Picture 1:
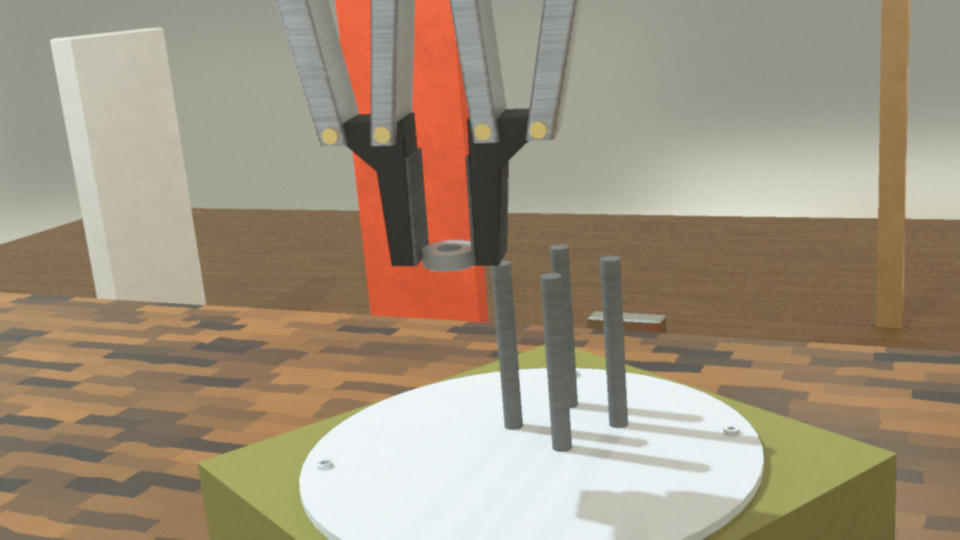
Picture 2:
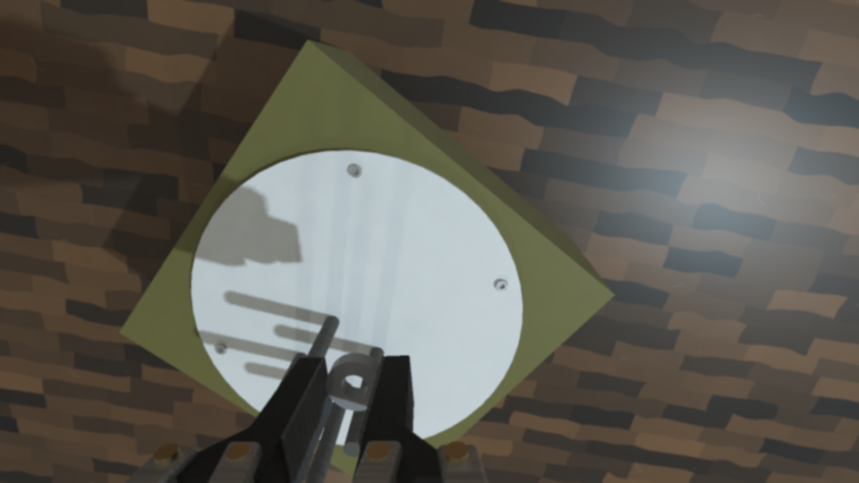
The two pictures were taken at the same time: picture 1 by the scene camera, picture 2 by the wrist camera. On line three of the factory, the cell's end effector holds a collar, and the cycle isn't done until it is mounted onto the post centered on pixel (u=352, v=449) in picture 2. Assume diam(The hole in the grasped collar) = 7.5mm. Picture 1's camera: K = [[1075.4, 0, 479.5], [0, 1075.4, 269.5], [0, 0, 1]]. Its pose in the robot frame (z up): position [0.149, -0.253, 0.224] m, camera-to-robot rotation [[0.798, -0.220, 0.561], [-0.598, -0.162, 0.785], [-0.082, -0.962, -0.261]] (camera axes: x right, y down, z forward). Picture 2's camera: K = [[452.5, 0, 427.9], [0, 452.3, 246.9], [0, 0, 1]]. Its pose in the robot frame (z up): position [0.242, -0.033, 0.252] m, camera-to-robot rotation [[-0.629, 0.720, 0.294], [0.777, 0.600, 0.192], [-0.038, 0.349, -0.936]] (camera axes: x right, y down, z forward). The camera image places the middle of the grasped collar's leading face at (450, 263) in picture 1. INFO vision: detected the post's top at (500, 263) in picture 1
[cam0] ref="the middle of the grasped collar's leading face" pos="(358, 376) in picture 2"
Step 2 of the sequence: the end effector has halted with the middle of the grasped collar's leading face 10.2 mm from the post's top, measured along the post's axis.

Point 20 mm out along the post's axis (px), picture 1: (496, 202)
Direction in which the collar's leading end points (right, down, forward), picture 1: [0.06, 0.95, 0.29]
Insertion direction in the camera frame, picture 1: [0.08, 0.96, 0.26]
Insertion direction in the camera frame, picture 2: [0.04, -0.35, 0.94]
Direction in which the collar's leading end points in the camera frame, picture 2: [0.07, -0.32, 0.94]
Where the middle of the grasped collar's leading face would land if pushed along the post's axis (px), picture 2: (364, 356)
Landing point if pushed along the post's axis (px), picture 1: (453, 297)
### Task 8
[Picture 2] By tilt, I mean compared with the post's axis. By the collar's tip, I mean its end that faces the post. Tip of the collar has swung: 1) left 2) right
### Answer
2
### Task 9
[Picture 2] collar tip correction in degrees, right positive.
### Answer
-2
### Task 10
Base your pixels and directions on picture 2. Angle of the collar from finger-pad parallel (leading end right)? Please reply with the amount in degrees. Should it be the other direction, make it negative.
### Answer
0
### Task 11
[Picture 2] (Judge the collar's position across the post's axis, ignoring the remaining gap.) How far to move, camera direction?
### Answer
37.2 mm away from the camera.
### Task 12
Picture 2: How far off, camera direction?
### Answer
37.2 mm too close to the camera.
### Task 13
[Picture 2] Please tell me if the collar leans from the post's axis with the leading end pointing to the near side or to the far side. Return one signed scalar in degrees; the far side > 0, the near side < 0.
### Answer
1
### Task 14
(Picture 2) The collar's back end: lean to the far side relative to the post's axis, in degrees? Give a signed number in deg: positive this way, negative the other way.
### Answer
-1
